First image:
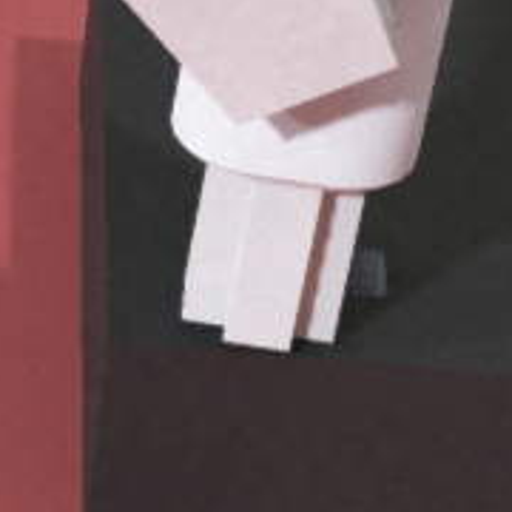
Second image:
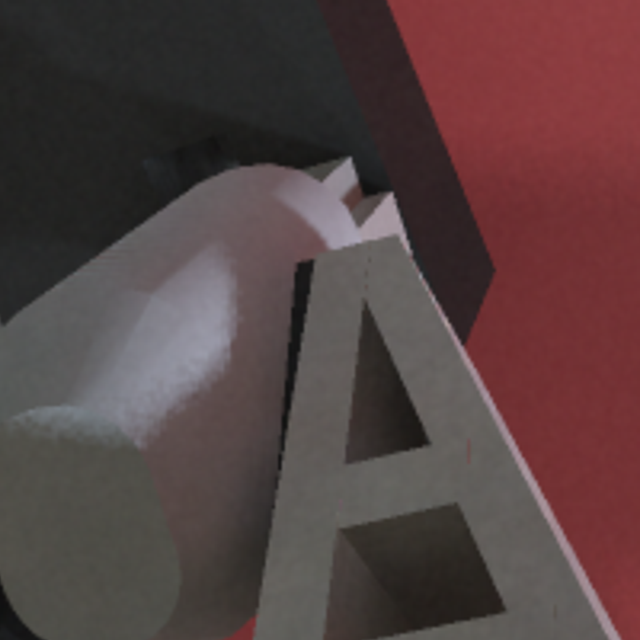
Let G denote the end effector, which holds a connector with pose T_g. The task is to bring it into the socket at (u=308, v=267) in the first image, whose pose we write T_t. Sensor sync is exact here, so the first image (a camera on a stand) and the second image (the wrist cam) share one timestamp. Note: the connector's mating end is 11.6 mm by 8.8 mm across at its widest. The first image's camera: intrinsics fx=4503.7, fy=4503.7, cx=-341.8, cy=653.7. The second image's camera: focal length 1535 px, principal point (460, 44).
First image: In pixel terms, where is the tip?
(257, 310)
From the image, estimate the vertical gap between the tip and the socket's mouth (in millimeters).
1
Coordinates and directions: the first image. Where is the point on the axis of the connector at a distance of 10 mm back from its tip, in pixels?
(280, 199)
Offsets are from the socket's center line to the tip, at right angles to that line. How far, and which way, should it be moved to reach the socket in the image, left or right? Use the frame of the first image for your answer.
3 mm right
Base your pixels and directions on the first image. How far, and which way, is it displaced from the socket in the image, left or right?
3 mm left
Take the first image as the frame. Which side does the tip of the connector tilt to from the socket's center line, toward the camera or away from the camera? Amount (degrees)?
1° away
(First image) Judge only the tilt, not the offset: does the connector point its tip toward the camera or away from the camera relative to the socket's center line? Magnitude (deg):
1° away
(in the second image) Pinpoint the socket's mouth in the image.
(214, 220)
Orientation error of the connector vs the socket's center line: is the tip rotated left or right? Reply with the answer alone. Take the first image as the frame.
left
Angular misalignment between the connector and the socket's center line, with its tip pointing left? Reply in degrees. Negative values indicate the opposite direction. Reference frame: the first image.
3
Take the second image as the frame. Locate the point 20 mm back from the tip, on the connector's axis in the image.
(257, 326)
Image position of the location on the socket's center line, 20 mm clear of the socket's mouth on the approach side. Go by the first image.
(342, 39)
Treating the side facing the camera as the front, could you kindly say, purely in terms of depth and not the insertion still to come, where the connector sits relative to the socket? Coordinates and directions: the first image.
In front of it
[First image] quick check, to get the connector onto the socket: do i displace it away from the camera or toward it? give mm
away from the camera, 9 mm
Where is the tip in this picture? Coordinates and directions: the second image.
(333, 240)
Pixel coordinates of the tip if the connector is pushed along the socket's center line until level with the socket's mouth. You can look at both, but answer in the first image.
(257, 316)
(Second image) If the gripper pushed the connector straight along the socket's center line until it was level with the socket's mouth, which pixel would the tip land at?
(335, 238)
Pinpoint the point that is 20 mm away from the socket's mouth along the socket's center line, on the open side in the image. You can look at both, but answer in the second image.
(114, 317)
